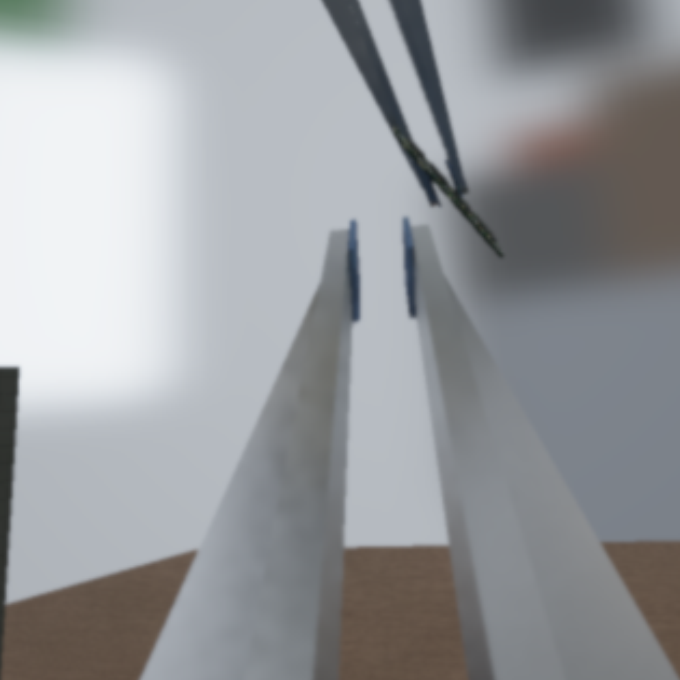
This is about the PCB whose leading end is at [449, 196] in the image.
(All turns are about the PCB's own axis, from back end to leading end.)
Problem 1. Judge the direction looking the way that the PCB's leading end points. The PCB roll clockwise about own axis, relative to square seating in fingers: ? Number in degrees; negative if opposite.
+20

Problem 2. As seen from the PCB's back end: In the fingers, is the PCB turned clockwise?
Yes

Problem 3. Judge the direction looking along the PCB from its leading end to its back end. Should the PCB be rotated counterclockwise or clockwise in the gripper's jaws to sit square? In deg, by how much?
Clockwise, 20°

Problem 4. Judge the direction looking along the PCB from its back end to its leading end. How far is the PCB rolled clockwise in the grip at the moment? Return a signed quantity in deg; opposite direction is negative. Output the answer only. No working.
+20
